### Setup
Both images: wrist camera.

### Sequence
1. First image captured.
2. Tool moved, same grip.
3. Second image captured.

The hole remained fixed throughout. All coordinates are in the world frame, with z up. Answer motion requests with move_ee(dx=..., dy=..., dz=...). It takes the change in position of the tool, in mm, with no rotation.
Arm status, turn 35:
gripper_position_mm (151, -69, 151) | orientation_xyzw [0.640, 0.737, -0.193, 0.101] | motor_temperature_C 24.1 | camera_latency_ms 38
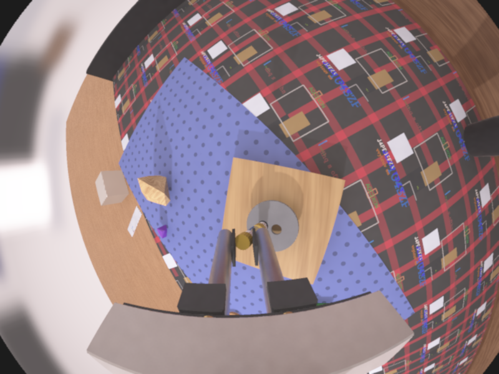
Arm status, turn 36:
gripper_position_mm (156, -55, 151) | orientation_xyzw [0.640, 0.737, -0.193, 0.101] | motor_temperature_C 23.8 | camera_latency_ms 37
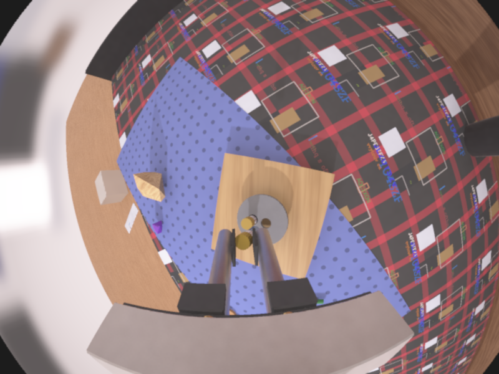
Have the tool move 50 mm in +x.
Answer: move_ee(dx=50, dy=0, dz=0)

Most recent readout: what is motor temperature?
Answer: 23.8 C

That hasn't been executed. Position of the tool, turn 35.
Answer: (151, -69, 151)
